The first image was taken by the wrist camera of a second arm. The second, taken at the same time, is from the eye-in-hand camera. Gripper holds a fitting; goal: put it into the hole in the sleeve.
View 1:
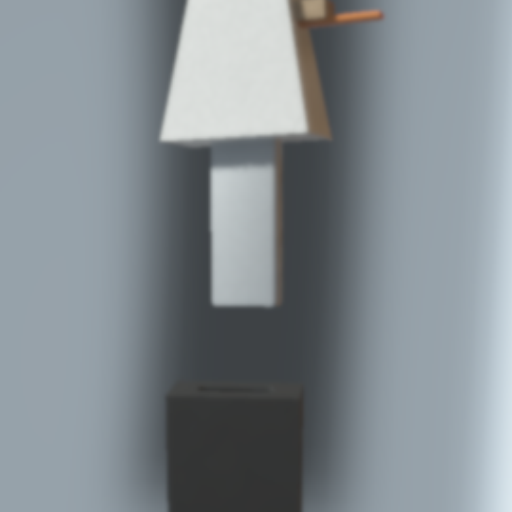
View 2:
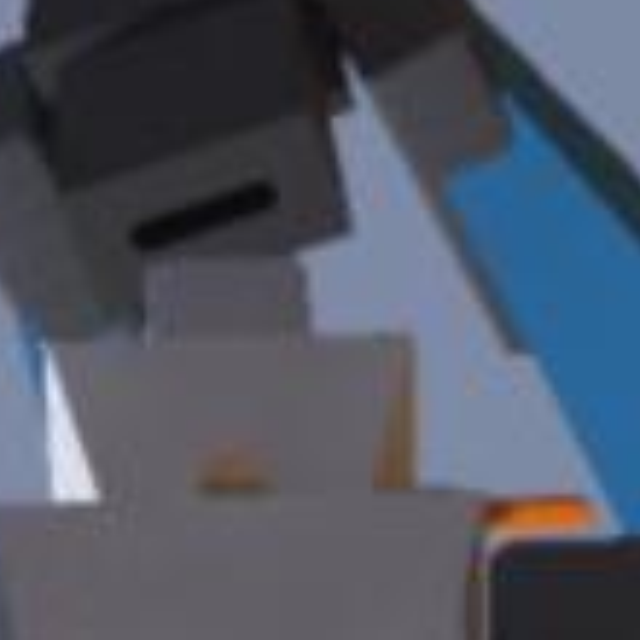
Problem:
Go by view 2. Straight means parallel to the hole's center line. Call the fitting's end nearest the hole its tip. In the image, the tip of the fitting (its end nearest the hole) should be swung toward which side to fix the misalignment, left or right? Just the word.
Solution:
left
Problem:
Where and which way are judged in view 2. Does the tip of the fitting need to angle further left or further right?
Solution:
Further left
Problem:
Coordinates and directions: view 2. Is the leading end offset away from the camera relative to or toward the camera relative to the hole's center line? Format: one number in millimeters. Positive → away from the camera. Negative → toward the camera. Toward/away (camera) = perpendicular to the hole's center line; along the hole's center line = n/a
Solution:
-1.2
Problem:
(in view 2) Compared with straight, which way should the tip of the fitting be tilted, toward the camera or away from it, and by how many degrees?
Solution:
Toward the camera, 5°
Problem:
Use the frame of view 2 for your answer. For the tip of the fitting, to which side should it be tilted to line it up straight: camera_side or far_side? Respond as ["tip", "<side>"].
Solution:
["tip", "camera_side"]
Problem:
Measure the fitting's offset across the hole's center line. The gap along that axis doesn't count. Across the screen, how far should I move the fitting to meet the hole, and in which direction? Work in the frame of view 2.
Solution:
0.9 mm to the left
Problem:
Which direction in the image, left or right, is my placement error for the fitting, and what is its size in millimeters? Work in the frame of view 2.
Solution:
Right, 0.9 mm
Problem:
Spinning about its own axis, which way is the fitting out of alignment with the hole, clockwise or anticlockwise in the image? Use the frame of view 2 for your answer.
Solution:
It's out clockwise.
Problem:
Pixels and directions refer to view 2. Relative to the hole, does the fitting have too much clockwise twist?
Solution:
Yes.
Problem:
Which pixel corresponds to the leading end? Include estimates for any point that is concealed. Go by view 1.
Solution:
(246, 305)
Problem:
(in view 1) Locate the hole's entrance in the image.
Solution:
(236, 389)
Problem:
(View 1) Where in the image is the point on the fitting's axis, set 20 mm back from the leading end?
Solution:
(245, 130)
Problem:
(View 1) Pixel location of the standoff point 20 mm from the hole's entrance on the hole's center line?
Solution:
(235, 218)
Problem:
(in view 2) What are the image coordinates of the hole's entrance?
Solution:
(205, 216)
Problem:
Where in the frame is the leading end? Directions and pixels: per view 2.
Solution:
(227, 271)
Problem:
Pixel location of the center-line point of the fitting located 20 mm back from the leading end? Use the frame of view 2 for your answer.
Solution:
(232, 420)
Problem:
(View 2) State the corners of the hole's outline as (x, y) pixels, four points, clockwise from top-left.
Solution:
(128, 227), (272, 177), (283, 205), (139, 254)
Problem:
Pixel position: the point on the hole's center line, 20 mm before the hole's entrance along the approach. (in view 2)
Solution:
(223, 380)
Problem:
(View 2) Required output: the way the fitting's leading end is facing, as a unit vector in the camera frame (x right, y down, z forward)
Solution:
[0.02, -0.32, 0.95]
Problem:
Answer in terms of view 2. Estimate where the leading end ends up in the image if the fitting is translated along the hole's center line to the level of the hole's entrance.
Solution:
(218, 195)
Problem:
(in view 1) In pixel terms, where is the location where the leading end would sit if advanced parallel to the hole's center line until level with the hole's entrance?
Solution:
(246, 387)
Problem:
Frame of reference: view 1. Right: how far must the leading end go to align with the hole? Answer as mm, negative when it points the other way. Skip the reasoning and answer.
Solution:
-1.3
